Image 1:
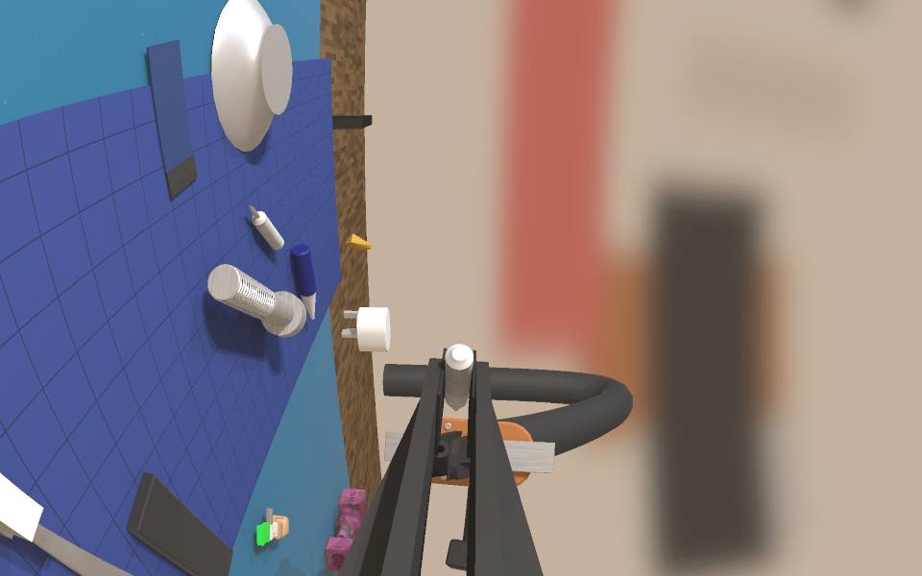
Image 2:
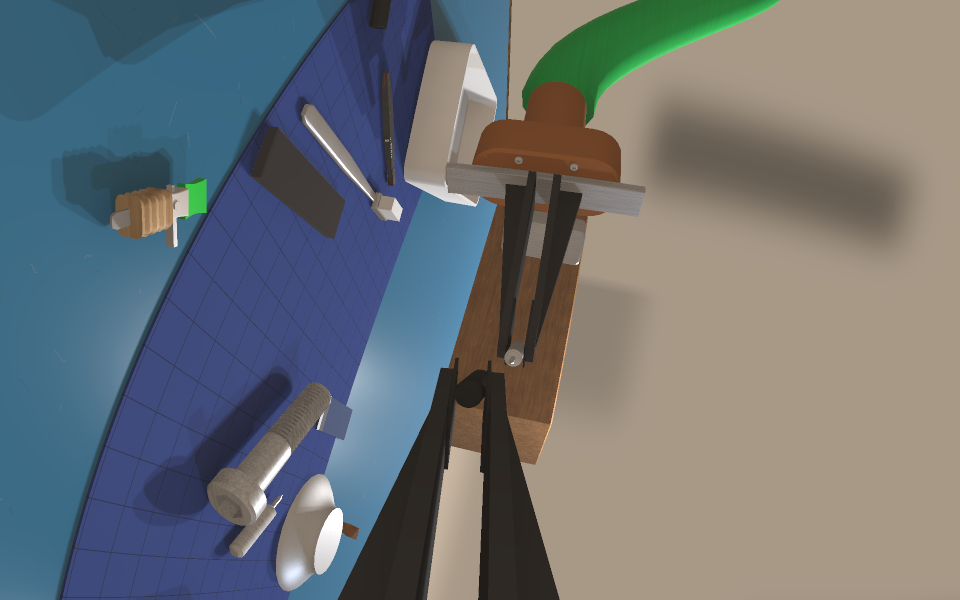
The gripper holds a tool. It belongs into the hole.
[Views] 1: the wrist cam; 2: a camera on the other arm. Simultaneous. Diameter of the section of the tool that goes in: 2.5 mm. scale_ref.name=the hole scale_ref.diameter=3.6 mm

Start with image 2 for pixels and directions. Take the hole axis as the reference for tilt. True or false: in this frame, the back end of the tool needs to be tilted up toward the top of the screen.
False
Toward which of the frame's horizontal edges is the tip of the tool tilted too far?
Toward the bottom edge
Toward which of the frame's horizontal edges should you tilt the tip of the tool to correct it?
Toward the top edge
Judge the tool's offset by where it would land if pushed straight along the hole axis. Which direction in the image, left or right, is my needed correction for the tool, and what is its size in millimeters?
Left, 5.2 mm
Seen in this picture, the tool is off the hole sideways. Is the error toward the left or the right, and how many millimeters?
Toward the right, 5.2 mm
